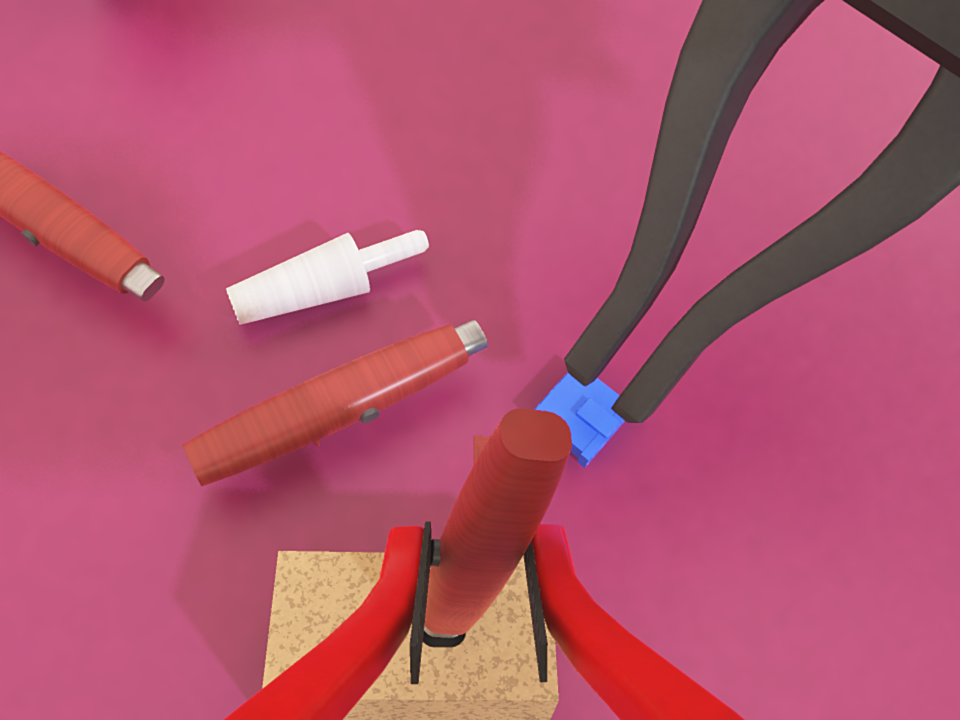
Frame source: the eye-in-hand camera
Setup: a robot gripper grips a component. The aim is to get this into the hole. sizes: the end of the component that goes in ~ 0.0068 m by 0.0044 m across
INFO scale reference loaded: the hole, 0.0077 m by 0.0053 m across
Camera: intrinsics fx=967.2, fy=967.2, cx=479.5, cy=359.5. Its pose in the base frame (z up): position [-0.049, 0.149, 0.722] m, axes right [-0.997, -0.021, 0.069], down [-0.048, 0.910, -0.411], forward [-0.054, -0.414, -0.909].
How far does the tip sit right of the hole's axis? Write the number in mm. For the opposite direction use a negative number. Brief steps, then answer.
Tip at (442, 625), hole at (442, 631)
Gap along the axis ≈ 3.2 mm
Pushed straight in, it lands at (441, 631)
Its miss has a component of 0.8 px left
Scale that way ≈ 5.93 px/mm
Offset = 0.8 / 5.93 = 0.1 mm
=> -0.1
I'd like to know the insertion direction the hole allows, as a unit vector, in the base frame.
[0.00, 0.20, -0.98]
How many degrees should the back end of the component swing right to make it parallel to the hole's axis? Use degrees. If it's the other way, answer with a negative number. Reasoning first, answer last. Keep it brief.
Tip at (442, 625)
50 mm back along its center line: (512, 482)
If it were straight, that would be at (456, 477)
The difference has a component of 56.5 px right
At about 8.01 px/mm, that's 56.5 / 8.01 = 7.1 mm
Its back end leans asin(7.1 / 50) = 8° that way, so its tip points left
=> -8
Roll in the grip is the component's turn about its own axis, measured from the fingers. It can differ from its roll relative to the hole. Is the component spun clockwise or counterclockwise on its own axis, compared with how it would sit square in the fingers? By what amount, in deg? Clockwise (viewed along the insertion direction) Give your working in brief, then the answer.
Across its tip, its midline runs from (422, 623) to (462, 626)
Square in the fingers, that would run from (422, 623) to (462, 626)
So it's rolled about 0°
=> 0°
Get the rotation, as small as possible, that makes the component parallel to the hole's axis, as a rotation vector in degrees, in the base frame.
[0, 8, 2]
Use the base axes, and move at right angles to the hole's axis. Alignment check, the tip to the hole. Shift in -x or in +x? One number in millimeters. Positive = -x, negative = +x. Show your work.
Move right ≈ 0.1 mm, along [-1.00, 0.06, 0.02]
Move away from the camera ≈ 0.2 mm, along [-0.07, -0.98, -0.20]
x: 0.1 × -1.0 + 0.2 × -0.07 = -0.1 mm
=> 0.1
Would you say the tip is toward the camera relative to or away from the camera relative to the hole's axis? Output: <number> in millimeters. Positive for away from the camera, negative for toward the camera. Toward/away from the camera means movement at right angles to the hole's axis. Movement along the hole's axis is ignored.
-0.2
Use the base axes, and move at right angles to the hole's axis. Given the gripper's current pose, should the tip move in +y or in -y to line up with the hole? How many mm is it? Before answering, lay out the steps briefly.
Move right ≈ 0.1 mm, along [-1.00, 0.06, 0.02]
Move away from the camera ≈ 0.2 mm, along [-0.07, -0.98, -0.20]
y: 0.1 × 0.06 + 0.2 × -0.98 = -0.2 mm
=> -y, 0.2 mm
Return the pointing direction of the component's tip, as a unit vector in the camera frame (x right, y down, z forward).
[-0.21, 0.57, 0.79]
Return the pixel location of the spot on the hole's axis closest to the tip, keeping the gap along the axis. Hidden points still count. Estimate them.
(443, 624)
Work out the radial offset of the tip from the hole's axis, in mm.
0.2 mm
